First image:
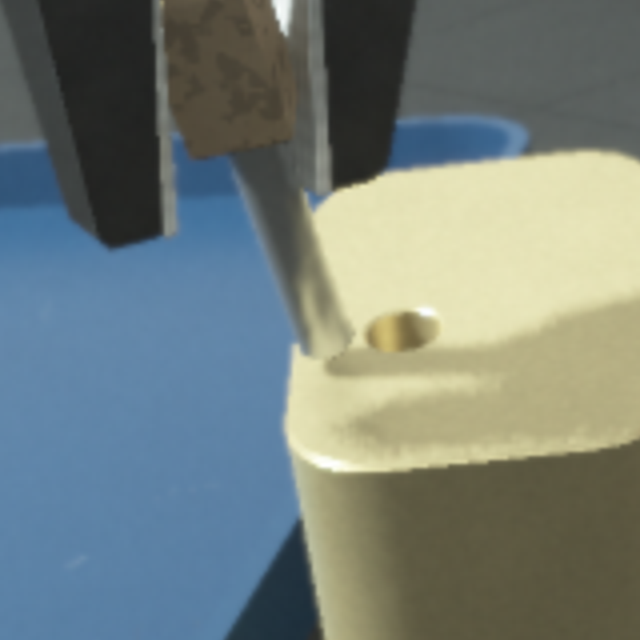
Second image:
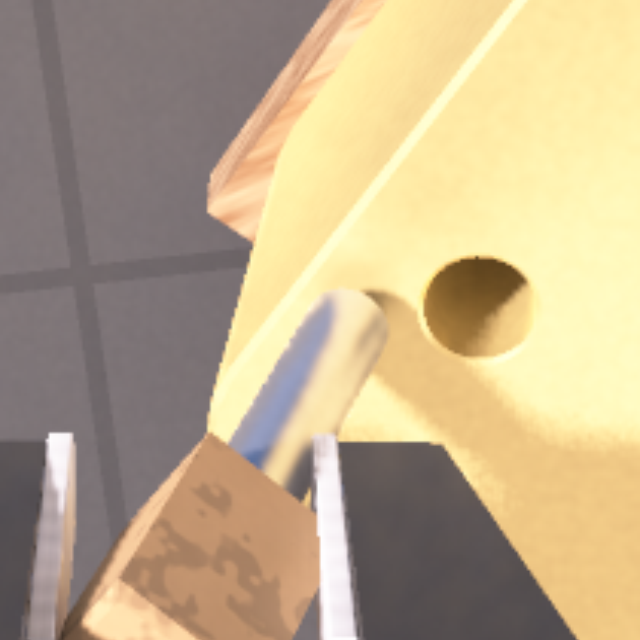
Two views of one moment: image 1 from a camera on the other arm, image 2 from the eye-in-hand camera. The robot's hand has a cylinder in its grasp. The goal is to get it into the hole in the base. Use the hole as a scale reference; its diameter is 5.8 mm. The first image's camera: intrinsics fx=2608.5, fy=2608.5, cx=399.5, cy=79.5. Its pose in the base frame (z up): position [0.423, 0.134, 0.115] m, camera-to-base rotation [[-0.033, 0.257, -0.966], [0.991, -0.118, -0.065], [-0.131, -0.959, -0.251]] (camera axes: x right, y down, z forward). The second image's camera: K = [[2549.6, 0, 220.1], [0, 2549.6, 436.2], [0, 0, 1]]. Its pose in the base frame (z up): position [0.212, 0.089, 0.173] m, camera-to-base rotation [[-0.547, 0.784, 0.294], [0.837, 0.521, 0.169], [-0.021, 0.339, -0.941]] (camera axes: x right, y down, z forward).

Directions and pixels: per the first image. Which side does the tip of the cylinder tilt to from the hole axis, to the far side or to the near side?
far side
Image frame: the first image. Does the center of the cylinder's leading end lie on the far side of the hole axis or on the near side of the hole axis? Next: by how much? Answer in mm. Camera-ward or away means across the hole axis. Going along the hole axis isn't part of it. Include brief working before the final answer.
The first image: tip at [329, 346], hole at [403, 329]
The second image: tip at [350, 321], hole at [479, 310]
Let g be the gap along the axis, d the offset away from the first image's camera, and s the offset to the right in the first image
s ≈ -5.7 mm
In the first image it looks -0.4 mm out along the axis: 0.86 g + 0.51 d + 0.01 s = -0.4
In the second image it looks 1.1 mm out along the axis: 0.43 g - 0.82 d + 0.38 s = 1.1
Solving: g = 1.5 mm, d = -3.2 mm
Final answer: near side, 3.2 mm
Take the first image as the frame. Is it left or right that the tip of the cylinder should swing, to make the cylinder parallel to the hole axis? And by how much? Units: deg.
left, 8 degrees
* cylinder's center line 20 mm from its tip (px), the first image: [249, 129]
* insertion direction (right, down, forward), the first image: [0.14, 0.89, 0.43]
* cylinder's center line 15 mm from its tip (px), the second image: [267, 468]
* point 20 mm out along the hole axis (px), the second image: [463, 506]
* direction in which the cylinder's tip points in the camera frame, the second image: [0.30, -0.49, 0.82]
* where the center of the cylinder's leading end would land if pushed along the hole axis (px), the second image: [352, 308]
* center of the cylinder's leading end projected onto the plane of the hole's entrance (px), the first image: [332, 363]
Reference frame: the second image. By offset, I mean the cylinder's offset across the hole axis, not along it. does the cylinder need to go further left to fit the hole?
no
